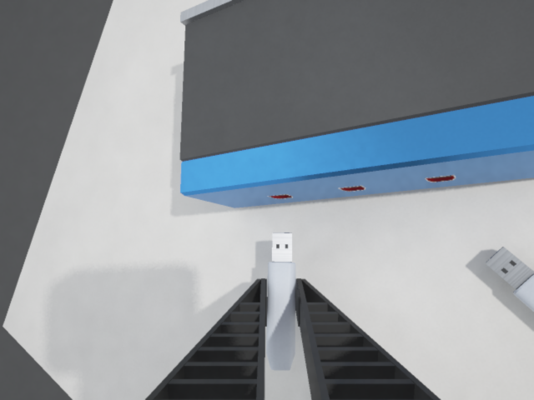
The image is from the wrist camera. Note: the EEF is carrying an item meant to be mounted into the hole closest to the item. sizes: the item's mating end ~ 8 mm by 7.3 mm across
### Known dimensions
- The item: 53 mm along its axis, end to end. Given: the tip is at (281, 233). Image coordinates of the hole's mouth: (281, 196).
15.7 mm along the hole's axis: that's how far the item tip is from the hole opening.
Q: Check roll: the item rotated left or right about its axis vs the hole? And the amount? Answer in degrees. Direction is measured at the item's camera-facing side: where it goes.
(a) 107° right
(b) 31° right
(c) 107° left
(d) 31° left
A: b
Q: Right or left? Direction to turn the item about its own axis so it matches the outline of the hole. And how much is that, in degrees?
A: 31° left
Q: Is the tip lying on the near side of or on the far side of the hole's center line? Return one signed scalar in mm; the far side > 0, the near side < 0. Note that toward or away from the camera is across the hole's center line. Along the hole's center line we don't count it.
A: 0.0
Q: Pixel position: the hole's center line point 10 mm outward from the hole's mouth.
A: (281, 220)
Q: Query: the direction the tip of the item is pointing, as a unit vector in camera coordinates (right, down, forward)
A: [0.02, -0.98, 0.22]
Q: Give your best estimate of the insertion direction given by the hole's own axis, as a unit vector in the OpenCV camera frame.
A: [0.00, -0.98, 0.18]
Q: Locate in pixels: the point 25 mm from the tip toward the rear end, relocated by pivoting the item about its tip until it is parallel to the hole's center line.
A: (282, 295)
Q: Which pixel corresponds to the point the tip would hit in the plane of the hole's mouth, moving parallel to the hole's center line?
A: (281, 196)
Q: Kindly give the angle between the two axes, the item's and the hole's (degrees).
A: 2
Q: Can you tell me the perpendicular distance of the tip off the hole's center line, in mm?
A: 0.0
